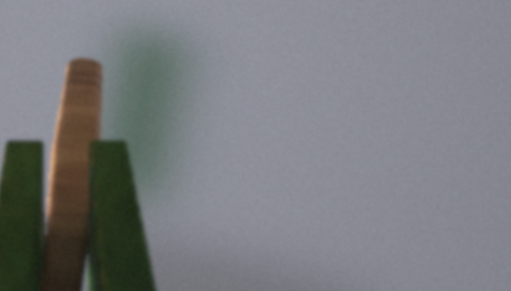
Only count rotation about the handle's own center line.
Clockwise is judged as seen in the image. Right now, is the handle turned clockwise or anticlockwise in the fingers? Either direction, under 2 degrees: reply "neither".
clockwise
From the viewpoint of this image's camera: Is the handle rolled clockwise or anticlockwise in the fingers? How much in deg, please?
clockwise, 4.7 degrees
